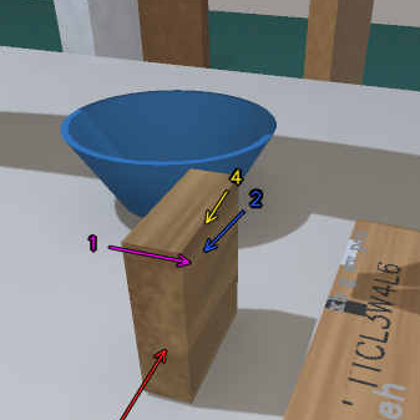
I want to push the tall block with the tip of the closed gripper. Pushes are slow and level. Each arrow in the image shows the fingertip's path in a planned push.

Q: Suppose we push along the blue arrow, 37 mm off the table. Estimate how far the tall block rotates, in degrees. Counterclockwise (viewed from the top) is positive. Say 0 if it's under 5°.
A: 0
